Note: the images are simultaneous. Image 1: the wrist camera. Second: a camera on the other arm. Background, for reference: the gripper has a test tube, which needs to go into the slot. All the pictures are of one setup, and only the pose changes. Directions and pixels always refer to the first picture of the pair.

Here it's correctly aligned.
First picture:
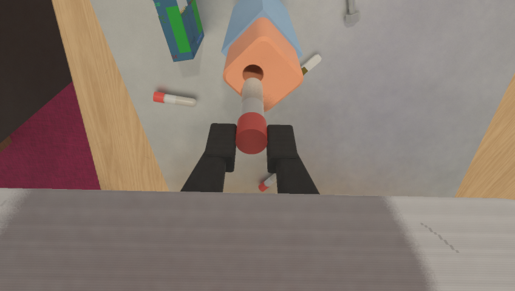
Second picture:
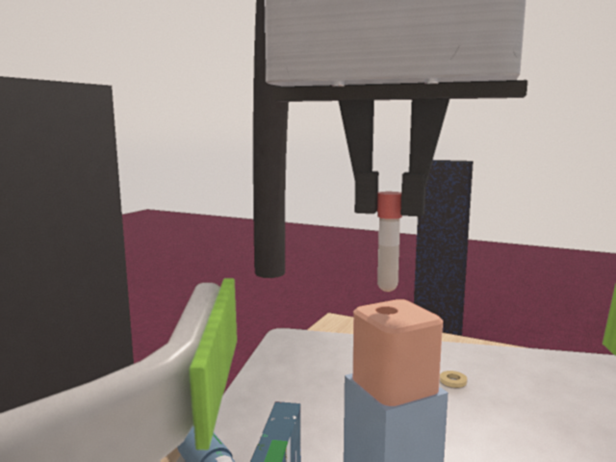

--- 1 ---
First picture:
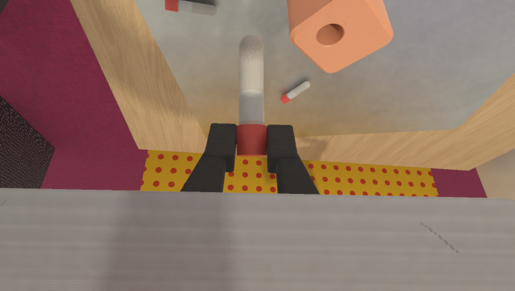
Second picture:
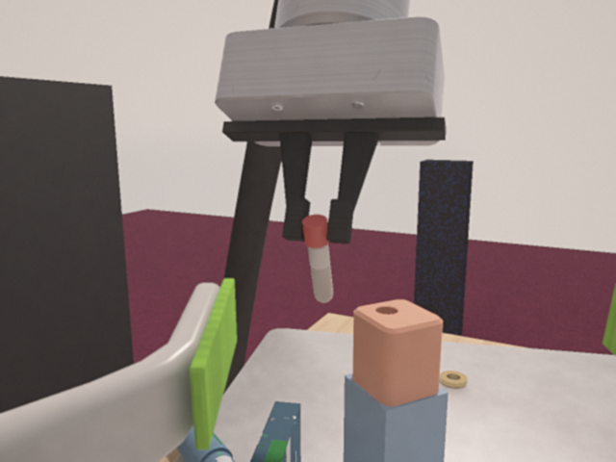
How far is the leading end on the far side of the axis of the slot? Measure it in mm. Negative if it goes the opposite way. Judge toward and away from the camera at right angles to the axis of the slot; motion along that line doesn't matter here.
-5.9
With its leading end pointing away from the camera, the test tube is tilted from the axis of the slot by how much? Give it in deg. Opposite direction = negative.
-22
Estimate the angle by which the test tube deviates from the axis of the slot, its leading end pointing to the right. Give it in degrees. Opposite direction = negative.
3
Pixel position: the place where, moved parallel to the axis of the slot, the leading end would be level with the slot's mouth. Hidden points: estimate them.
(251, 33)
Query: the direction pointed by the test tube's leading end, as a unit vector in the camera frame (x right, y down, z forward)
[-0.01, -0.99, 0.10]
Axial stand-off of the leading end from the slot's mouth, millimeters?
1.3 mm

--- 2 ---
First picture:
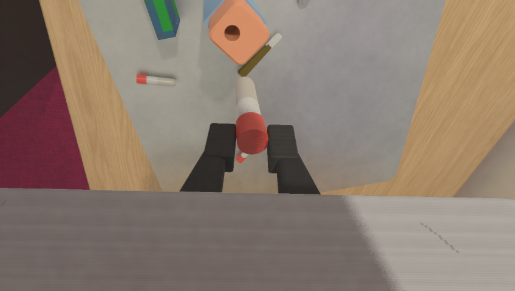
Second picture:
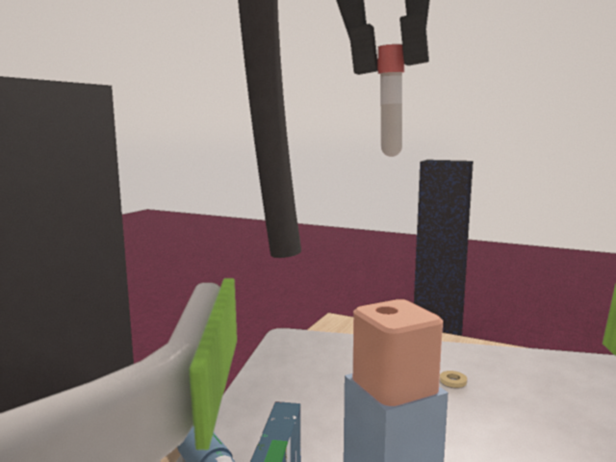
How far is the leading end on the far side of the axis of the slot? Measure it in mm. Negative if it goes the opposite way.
1.9
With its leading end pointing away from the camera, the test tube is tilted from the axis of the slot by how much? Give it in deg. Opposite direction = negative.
-1
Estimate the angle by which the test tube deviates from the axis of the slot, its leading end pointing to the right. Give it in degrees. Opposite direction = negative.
2
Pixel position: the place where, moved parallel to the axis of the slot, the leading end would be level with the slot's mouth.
(232, 36)
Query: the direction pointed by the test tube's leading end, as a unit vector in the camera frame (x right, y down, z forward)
[-0.10, -0.62, 0.78]
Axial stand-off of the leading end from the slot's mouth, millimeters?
67.1 mm

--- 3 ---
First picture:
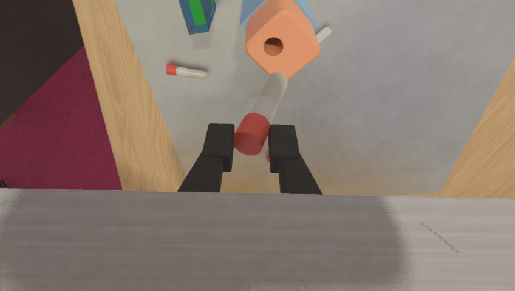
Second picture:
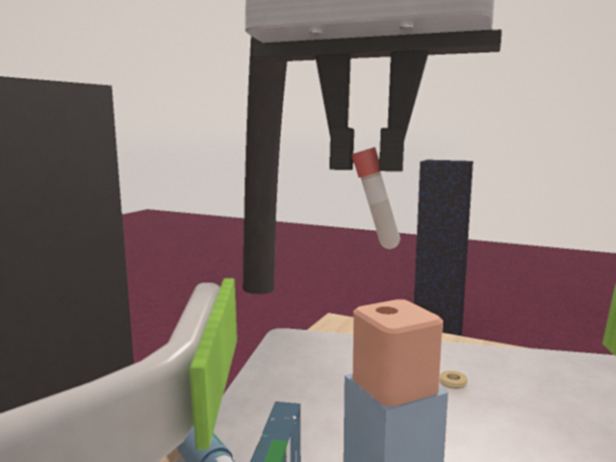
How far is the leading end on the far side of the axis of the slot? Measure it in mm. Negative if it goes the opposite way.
0.8
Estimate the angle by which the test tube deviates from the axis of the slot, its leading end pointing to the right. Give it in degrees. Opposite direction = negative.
18
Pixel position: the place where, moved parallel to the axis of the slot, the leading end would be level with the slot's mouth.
(276, 48)
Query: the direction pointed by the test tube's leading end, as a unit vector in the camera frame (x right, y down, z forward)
[0.31, -0.67, 0.67]
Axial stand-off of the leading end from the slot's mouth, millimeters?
28.5 mm
